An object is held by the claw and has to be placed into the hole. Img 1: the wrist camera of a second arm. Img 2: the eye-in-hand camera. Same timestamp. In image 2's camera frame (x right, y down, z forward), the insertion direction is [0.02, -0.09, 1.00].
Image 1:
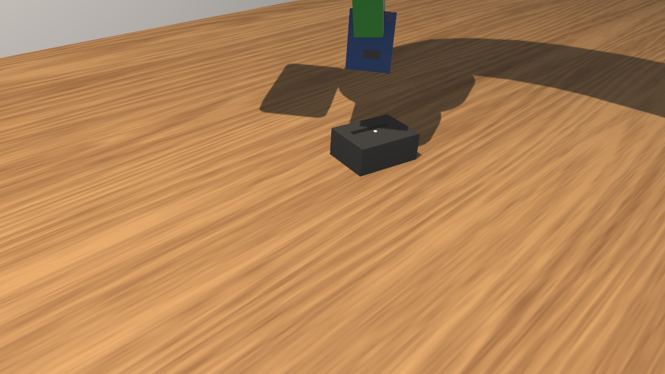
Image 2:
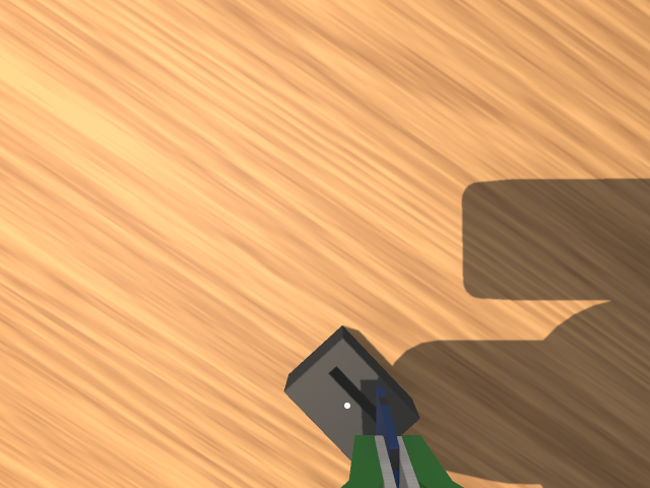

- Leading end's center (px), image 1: (367, 70)
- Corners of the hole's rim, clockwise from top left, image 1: (349, 131), (385, 122), (389, 124), (353, 134)
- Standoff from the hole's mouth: 31.5 mm

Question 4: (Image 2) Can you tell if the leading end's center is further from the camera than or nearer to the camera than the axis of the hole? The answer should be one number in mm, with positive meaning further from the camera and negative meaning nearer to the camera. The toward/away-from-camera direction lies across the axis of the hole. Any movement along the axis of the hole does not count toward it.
-3.9

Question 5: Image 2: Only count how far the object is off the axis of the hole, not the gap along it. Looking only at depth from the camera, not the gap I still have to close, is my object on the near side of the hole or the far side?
It's on the near side.
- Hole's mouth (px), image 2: (357, 396)
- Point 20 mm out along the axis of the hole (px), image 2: (360, 423)
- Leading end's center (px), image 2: (379, 427)
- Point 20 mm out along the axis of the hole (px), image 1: (373, 94)
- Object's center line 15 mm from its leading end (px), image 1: (370, 43)
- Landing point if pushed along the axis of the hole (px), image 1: (362, 123)

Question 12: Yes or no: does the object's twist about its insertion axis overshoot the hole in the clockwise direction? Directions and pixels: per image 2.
Yes

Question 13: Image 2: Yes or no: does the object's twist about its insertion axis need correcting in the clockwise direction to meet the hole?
No

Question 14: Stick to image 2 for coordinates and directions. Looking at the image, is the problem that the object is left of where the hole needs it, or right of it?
It's right of it.
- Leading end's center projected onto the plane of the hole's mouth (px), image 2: (371, 383)
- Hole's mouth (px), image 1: (369, 128)

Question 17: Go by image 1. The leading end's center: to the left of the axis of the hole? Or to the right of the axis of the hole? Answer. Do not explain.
Left
